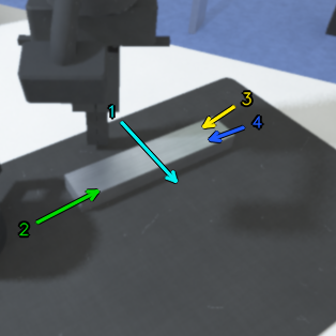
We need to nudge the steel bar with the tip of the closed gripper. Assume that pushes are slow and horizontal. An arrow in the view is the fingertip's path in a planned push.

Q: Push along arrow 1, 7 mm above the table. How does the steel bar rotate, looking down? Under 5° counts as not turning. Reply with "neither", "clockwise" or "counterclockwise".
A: clockwise
